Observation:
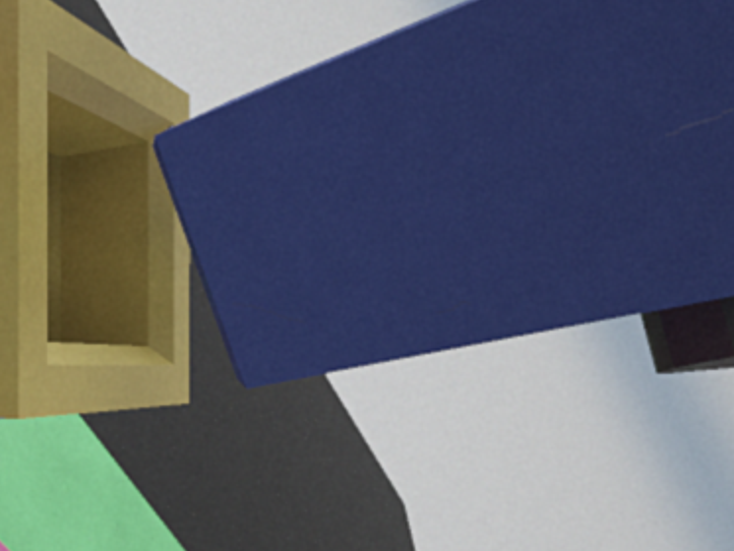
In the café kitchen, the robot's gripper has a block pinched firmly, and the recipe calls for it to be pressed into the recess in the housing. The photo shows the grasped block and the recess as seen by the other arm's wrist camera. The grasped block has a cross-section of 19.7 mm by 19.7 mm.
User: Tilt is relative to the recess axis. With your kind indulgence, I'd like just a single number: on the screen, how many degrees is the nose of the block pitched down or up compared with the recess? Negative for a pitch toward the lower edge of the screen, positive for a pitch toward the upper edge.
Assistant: -12°
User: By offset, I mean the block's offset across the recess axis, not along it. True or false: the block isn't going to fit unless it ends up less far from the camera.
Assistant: False
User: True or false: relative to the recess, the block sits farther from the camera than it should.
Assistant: False
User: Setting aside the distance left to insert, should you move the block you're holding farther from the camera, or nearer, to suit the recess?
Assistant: Farther
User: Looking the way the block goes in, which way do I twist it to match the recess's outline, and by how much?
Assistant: Clockwise, 22°
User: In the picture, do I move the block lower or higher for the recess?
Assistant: Move it higher in the picture.
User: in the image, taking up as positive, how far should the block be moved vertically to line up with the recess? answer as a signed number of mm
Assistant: +1.5 mm
